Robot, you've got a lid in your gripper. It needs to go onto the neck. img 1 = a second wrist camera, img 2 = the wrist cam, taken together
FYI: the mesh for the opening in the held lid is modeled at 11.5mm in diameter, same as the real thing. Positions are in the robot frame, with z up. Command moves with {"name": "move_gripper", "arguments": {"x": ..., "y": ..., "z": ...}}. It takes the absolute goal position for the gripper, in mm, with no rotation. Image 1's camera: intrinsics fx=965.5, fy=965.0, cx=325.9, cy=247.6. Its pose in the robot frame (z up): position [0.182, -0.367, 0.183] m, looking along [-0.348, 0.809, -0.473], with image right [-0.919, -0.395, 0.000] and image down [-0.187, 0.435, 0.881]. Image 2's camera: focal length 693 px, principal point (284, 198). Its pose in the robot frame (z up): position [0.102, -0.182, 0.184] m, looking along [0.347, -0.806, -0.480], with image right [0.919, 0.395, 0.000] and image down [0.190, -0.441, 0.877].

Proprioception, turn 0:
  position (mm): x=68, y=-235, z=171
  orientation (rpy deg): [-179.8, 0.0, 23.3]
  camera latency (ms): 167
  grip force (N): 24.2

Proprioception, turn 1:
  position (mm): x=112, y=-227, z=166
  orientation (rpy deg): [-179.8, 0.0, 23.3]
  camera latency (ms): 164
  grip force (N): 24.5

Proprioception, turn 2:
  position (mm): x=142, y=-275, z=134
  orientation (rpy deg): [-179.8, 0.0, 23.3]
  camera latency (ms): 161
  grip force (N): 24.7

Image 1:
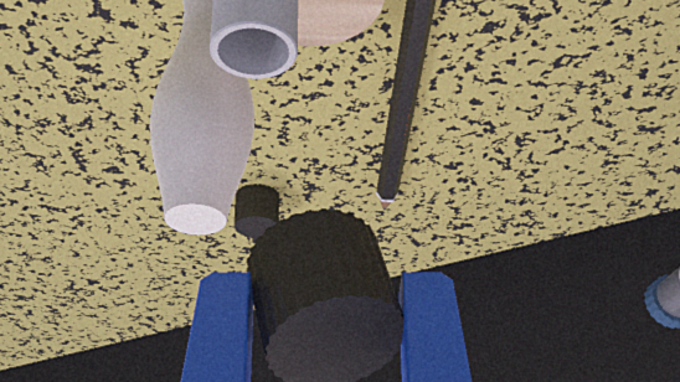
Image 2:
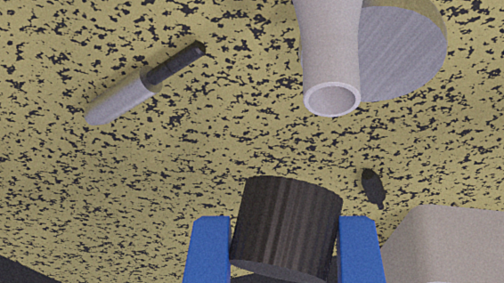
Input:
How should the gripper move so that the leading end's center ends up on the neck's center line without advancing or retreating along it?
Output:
{"name": "move_gripper", "arguments": {"x": 152, "y": -280, "z": 134}}
